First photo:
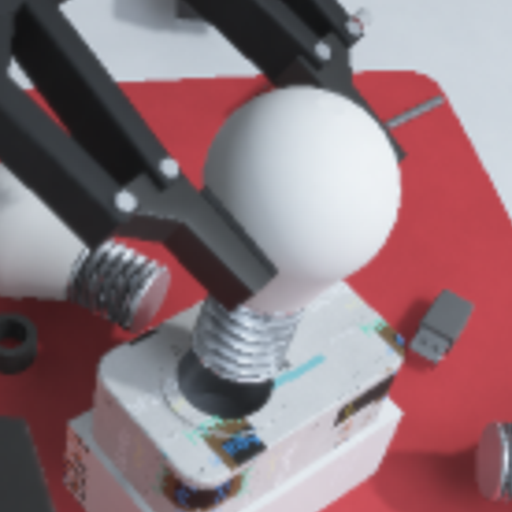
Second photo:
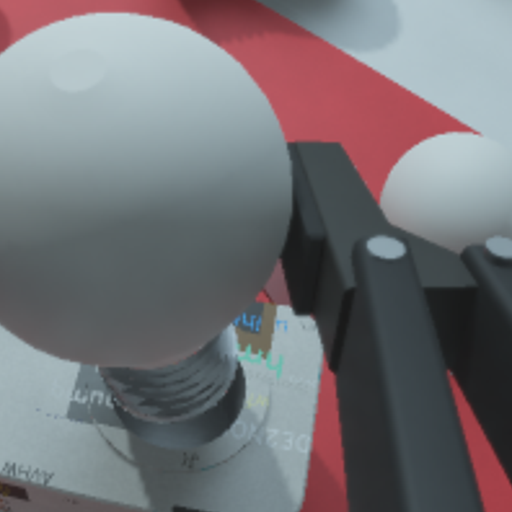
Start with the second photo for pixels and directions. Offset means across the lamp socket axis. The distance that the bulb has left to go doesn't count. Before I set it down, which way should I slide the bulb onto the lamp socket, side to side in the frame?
Right
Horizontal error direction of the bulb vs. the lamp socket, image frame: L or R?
L
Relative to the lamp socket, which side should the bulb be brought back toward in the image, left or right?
Right
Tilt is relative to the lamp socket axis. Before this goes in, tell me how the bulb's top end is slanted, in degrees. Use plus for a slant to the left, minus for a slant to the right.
+12°
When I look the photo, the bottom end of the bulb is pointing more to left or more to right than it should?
right
